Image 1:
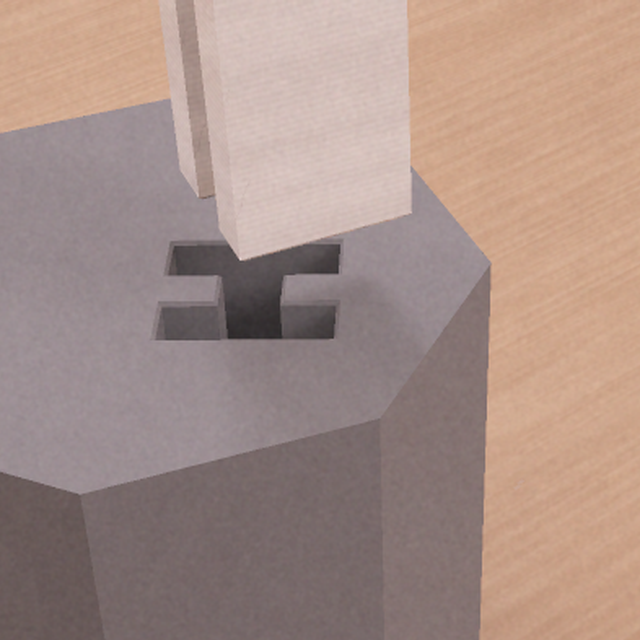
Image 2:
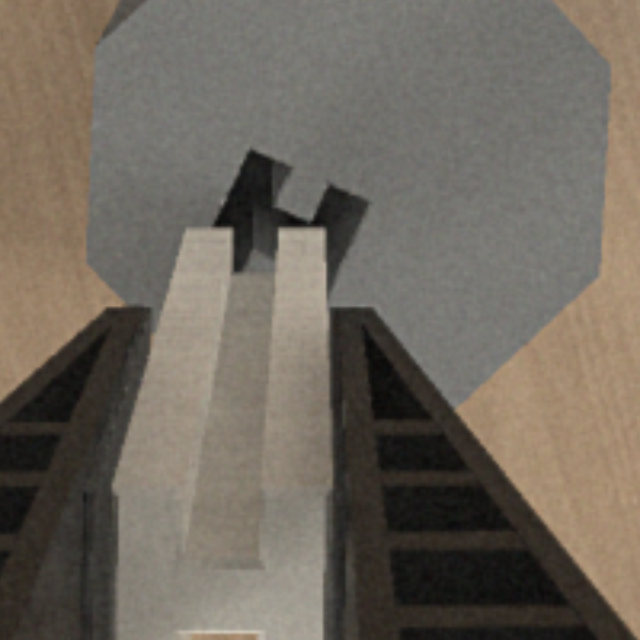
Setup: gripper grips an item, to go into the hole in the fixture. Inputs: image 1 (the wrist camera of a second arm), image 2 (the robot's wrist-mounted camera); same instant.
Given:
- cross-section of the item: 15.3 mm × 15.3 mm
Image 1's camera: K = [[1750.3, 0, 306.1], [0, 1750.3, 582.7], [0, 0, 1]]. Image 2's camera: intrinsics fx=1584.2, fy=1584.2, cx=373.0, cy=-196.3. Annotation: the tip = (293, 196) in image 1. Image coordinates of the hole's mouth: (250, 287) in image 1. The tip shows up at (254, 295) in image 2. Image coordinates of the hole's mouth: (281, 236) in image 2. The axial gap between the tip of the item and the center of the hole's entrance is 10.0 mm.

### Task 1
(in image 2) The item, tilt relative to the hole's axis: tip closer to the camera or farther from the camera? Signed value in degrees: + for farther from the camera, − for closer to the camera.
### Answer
2
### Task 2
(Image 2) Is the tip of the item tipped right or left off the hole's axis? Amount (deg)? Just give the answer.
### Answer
right, 2°
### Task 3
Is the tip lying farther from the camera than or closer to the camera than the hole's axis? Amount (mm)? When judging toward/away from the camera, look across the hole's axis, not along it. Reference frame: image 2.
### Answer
farther, 3.4 mm
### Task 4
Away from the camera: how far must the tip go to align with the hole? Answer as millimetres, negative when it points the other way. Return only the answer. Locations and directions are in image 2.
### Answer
-3.4
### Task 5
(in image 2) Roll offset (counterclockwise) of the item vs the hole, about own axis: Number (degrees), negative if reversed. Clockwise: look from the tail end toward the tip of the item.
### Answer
24
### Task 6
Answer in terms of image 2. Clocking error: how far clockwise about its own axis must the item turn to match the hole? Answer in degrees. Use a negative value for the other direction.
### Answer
24
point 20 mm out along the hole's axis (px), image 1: (234, 81)
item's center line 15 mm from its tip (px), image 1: (281, 33)
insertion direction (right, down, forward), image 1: [0.04, 0.74, 0.67]
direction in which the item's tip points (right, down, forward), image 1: [0.06, 0.71, 0.71]
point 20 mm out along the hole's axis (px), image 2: (285, 295)
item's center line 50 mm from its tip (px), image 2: (232, 493)
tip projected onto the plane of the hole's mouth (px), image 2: (254, 266)
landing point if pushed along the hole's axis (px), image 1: (299, 295)
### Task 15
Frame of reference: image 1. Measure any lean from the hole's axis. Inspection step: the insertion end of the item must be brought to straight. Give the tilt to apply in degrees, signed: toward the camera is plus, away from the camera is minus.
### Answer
3°
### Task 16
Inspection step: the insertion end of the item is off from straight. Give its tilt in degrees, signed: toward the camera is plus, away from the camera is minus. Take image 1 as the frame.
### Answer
-3°
